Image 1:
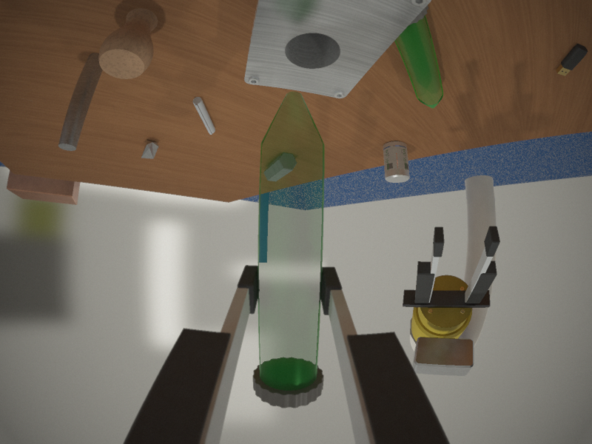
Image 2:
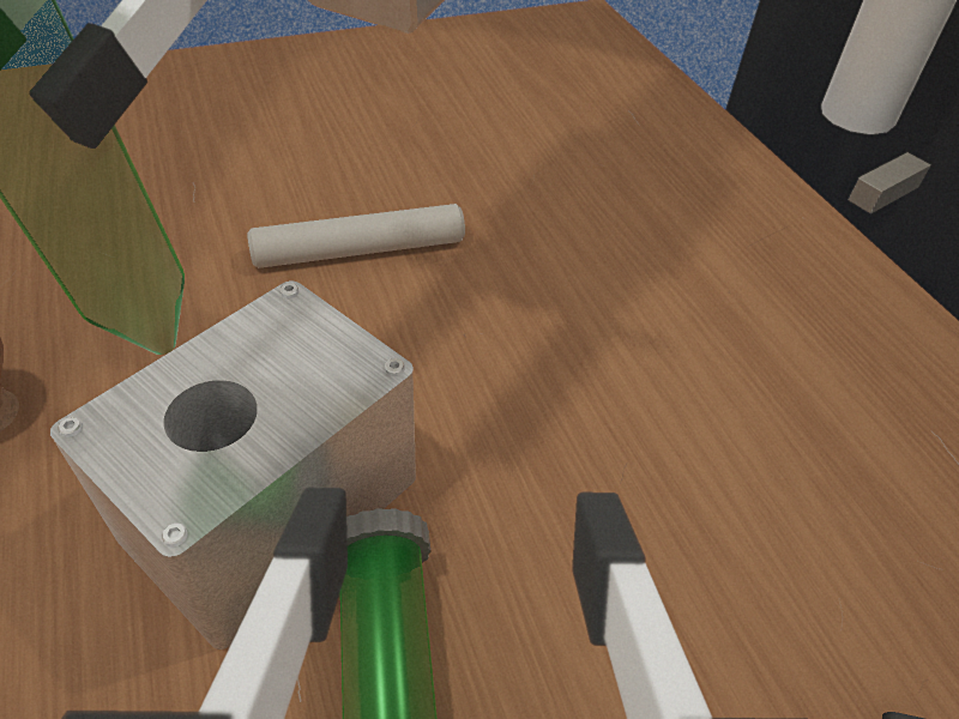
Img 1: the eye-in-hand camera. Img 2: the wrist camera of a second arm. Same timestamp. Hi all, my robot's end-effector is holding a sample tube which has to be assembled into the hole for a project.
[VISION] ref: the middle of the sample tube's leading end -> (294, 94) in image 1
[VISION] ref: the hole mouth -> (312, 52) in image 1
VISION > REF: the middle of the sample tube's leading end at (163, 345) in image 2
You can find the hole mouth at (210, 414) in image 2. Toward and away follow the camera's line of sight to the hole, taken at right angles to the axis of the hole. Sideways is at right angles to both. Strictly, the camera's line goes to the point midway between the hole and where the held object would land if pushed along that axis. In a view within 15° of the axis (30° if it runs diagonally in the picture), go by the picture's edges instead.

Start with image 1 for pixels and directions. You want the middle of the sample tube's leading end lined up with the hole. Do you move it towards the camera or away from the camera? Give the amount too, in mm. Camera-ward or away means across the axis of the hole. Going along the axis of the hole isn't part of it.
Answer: Towards, 0.5 mm

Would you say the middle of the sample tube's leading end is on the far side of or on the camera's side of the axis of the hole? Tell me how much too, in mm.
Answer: Far side, 0.5 mm

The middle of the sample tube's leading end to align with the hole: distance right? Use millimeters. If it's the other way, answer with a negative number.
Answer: 8.7

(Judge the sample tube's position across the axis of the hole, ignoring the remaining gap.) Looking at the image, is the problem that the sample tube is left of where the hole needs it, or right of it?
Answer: It's left of it.

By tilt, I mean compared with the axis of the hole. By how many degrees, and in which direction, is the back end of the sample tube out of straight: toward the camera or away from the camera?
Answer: 7°, away from the camera

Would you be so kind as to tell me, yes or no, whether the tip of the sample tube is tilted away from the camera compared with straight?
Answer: No

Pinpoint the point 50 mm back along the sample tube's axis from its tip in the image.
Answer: (291, 204)

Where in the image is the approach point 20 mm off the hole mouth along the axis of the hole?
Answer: (313, 82)

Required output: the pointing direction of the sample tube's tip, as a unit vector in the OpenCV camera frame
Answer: [0.02, -1.00, -0.01]

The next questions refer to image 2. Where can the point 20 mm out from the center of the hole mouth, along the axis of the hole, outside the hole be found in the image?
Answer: (195, 371)

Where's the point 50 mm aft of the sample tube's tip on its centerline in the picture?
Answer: (88, 213)

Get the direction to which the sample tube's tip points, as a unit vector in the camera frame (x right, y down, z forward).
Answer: [0.01, 0.59, 0.81]

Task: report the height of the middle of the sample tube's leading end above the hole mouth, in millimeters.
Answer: 27.3 mm

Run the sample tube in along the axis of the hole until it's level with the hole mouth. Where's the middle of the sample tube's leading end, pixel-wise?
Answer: (186, 405)

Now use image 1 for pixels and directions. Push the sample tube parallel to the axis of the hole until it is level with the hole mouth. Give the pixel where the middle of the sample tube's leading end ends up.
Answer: (295, 52)
